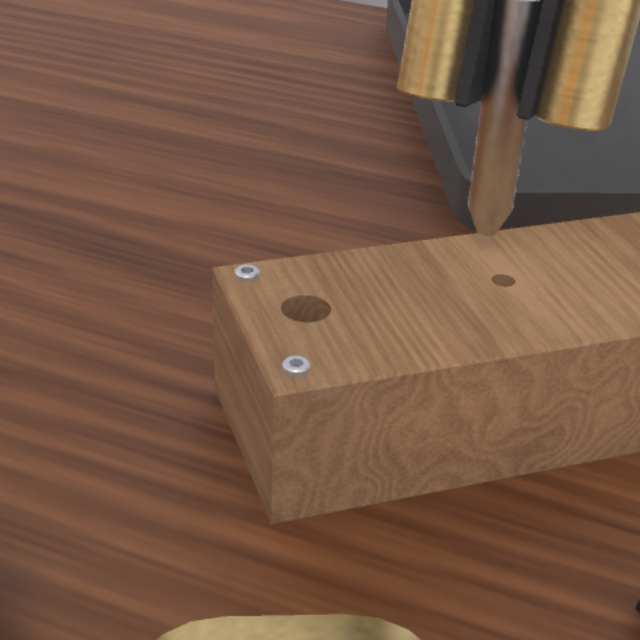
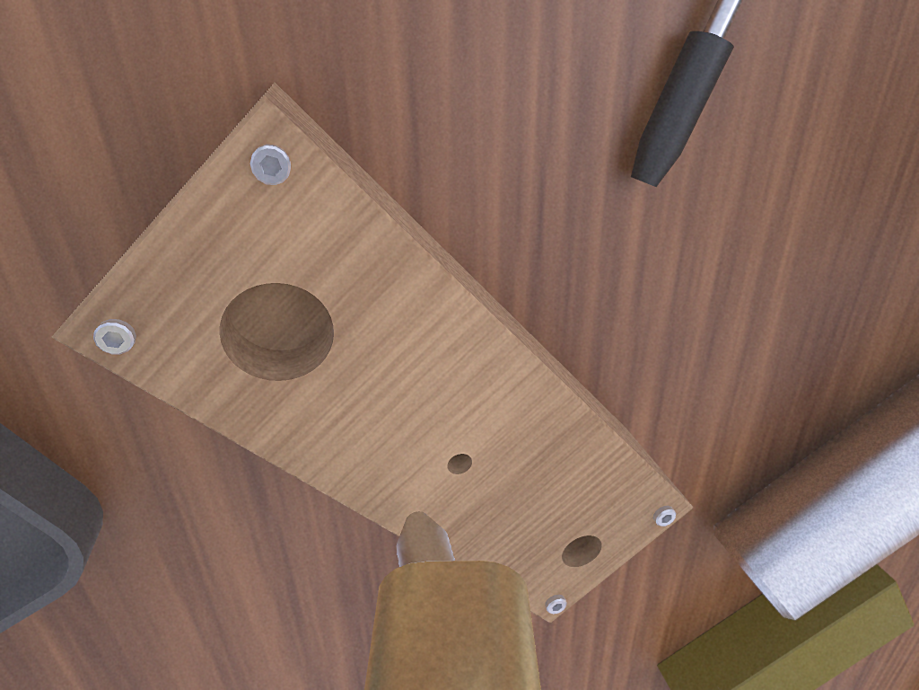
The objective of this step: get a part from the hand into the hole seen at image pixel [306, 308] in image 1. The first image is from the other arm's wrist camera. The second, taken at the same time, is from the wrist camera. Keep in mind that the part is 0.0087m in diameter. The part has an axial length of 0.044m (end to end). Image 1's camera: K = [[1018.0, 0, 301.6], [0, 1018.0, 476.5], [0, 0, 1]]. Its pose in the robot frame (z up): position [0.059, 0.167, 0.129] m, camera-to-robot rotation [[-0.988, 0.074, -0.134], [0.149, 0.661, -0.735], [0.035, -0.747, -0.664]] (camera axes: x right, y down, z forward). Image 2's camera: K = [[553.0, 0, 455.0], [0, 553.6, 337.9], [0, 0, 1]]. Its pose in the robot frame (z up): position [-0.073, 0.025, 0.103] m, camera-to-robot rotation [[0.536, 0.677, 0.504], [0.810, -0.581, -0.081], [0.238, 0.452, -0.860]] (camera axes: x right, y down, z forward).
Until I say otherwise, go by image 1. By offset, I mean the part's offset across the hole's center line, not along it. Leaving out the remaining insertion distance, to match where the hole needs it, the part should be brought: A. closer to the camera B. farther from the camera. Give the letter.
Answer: A

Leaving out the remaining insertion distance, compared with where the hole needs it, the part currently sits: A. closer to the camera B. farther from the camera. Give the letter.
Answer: B

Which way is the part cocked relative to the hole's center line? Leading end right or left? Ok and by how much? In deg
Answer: 1.1 degrees right

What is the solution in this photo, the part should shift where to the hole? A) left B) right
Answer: A

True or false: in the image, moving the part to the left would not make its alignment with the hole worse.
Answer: True
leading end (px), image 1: [486, 231]
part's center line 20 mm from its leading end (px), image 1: [501, 131]
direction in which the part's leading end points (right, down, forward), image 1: [-0.02, 0.75, 0.66]
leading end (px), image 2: [416, 519]
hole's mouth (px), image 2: [581, 551]
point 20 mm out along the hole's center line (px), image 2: [630, 638]
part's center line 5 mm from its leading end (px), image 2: [422, 542]
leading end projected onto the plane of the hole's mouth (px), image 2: [412, 501]
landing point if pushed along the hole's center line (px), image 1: [483, 251]

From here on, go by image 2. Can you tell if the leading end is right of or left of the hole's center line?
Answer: left
